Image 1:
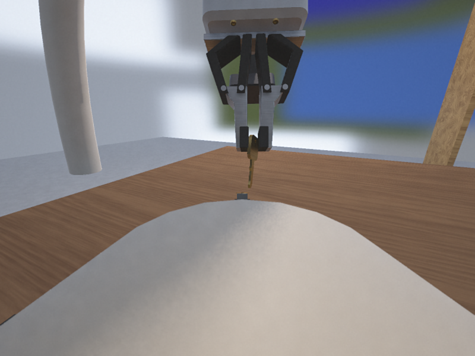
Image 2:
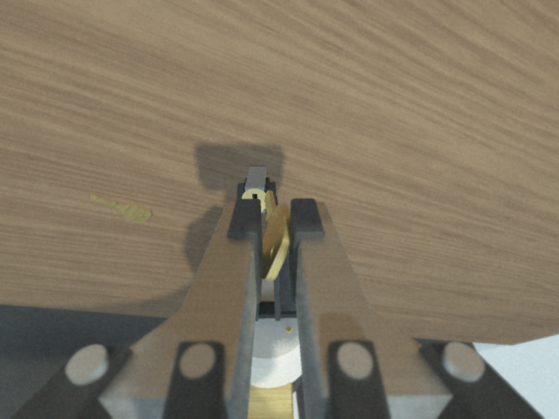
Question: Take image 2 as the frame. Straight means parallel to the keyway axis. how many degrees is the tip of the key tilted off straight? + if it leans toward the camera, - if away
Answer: -2.4°
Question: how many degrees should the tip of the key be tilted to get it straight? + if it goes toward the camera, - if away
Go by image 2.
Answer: +2.4°
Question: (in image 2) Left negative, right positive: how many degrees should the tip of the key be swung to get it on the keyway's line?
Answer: 5.2°
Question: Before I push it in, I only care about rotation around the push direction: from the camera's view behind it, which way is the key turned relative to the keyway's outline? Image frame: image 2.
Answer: Clockwise
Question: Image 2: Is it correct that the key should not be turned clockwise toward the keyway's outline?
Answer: Yes
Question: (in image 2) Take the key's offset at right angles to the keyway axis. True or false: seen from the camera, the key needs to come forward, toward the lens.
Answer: False
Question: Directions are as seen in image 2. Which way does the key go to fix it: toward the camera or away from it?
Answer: Away from the camera, 6.1 mm.
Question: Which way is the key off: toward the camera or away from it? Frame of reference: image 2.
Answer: Toward the camera, 6.1 mm.
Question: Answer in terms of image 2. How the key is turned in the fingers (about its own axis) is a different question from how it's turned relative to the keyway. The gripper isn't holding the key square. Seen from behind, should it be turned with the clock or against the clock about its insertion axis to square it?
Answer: It should be turned against the clock.
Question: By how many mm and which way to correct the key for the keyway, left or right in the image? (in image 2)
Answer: 5.6 mm left
